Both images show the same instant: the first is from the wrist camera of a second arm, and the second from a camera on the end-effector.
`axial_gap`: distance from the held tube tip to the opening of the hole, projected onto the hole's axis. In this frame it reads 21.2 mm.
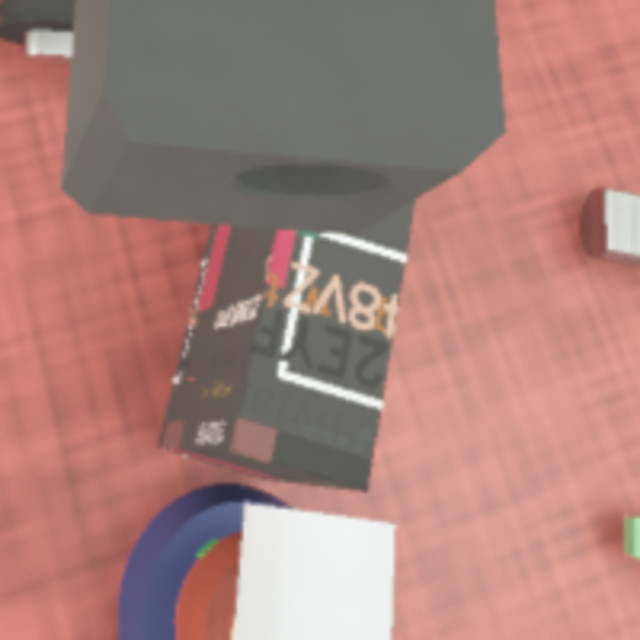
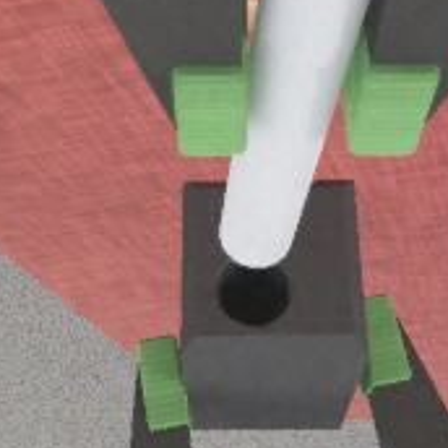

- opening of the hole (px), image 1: (311, 184)
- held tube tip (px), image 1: (319, 514)
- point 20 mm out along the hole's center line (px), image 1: (314, 493)
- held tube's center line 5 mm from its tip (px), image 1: (313, 604)
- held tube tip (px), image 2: (255, 233)
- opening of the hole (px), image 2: (253, 288)
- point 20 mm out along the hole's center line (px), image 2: (256, 233)
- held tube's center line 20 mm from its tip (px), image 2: (273, 160)
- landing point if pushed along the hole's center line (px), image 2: (252, 291)
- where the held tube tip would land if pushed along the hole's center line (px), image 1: (315, 183)
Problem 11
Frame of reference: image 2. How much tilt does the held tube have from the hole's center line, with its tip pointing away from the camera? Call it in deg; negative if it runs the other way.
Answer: -1
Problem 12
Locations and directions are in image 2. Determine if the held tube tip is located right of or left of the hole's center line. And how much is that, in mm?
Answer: 0.1 mm left
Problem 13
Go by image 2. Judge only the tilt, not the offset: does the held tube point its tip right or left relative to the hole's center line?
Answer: left
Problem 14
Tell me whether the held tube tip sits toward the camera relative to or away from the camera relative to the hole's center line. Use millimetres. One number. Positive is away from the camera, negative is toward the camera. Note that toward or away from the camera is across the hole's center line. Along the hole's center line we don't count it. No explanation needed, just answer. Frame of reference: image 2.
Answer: -0.5
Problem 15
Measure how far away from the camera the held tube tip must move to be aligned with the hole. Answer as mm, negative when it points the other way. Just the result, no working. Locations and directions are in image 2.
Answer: 0.5
